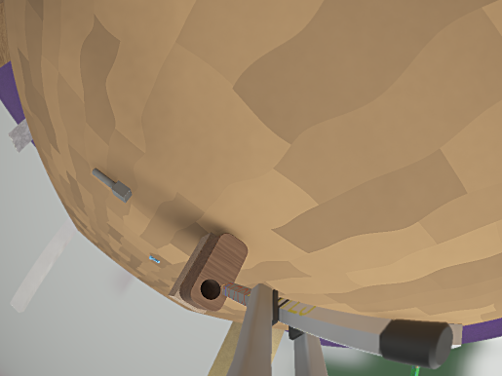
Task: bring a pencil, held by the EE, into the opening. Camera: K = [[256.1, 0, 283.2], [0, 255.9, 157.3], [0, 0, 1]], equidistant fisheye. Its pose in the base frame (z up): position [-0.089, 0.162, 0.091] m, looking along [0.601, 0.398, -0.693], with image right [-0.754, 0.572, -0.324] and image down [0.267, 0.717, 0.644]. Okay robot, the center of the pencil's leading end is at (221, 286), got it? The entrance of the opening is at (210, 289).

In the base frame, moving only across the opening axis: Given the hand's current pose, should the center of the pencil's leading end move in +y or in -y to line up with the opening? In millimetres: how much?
+y, 4.5 mm
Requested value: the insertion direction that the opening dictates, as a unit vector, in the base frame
[0.97, 0.25, 0.00]
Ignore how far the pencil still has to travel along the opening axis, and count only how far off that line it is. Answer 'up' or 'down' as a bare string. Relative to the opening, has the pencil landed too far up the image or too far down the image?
up
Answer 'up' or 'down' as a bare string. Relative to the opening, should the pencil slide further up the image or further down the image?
down
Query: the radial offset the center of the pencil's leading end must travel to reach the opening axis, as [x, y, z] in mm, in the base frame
[-1.2, 4.5, -0.3]
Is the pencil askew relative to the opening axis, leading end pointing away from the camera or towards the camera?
away
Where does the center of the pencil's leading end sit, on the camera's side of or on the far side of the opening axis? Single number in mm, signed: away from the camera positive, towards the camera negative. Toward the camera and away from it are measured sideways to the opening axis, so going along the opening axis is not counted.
-4.0
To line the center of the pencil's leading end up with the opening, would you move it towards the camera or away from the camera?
away
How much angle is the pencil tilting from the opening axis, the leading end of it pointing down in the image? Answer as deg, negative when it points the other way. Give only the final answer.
-9
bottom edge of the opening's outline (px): (211, 299)
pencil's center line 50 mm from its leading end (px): (252, 299)
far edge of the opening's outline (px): (220, 289)
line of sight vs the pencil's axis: 19 degrees
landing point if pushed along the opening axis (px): (205, 286)
